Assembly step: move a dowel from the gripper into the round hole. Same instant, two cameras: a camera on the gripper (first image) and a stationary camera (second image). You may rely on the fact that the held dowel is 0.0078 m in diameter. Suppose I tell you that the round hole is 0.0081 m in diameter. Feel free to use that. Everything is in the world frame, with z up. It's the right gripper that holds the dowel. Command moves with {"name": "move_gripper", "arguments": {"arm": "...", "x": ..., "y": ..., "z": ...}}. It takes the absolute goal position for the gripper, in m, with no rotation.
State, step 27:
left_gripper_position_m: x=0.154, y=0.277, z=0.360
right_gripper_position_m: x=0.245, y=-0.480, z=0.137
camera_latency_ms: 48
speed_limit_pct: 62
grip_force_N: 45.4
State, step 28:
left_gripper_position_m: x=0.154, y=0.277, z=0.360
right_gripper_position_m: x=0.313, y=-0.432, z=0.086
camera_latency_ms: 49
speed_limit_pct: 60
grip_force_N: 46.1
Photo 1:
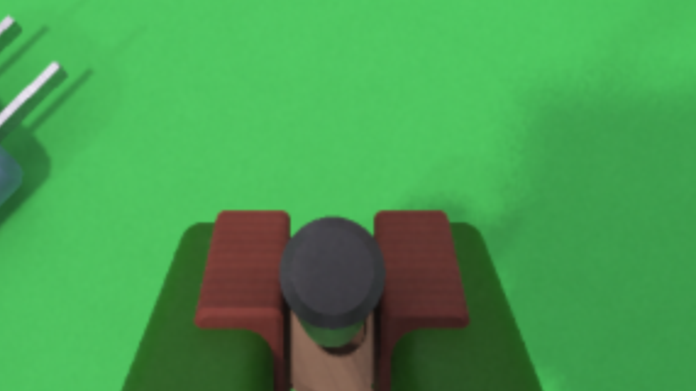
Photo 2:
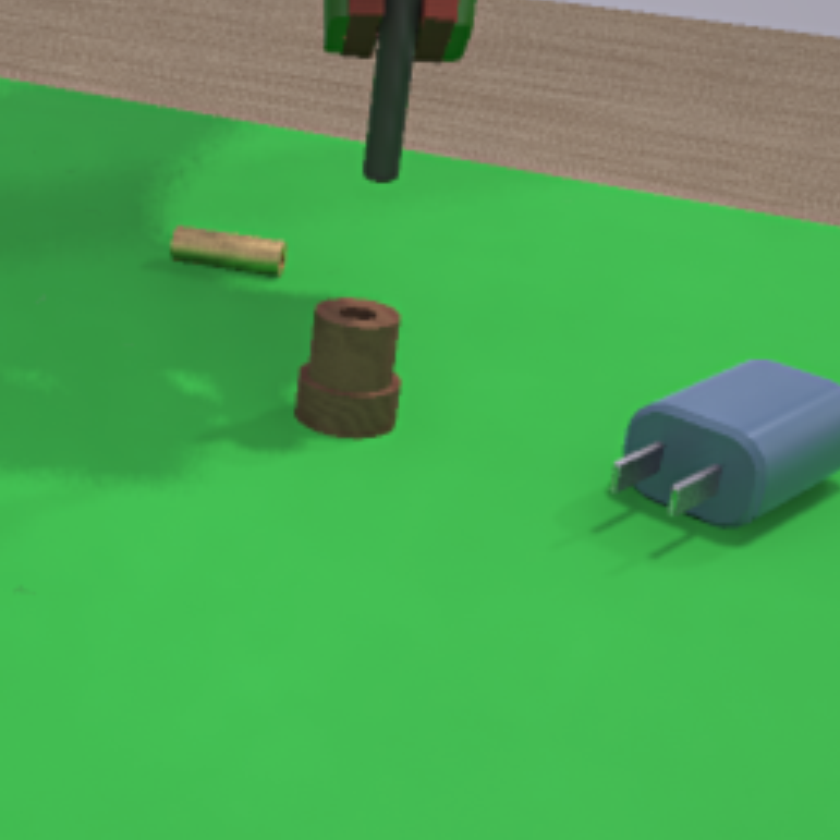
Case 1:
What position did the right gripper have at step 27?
x=0.245, y=-0.480, z=0.137
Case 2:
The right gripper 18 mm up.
{"name": "move_gripper", "arguments": {"arm": "right", "x": 0.313, "y": -0.432, "z": 0.104}}
